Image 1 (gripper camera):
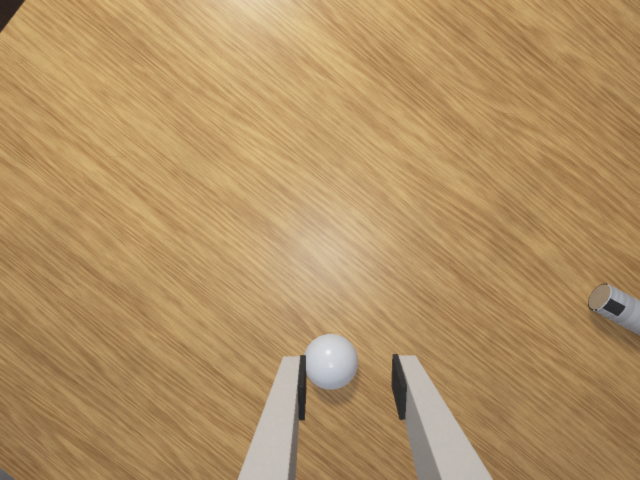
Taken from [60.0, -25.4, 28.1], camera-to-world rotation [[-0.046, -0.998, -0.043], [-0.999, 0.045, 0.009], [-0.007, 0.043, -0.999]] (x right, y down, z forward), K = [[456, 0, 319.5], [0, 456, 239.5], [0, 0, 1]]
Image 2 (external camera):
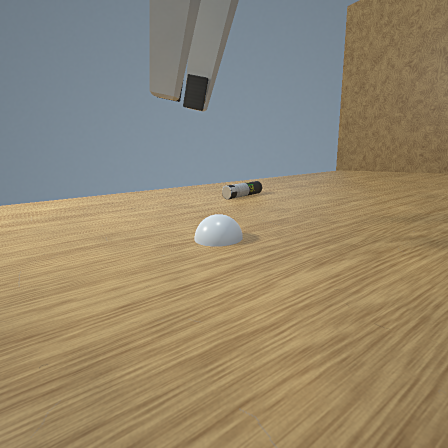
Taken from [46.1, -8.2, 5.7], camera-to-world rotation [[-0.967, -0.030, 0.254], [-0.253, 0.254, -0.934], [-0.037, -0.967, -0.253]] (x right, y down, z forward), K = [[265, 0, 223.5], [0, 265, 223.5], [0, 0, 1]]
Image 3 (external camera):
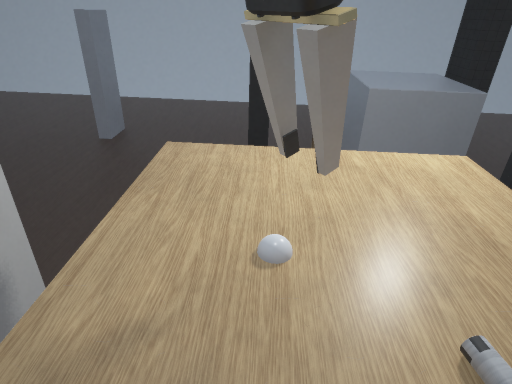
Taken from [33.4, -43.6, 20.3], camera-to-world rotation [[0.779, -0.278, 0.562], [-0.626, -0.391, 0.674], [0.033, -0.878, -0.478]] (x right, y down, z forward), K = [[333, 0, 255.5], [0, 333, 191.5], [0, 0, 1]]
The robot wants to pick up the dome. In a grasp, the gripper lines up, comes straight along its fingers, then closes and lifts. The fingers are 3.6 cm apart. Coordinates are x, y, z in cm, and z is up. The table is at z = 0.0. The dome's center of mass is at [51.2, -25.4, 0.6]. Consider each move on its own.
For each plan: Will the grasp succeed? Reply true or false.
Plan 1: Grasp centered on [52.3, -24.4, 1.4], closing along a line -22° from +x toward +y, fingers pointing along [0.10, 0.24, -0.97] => false
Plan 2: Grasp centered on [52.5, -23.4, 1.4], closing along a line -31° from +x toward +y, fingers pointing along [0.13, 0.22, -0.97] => false
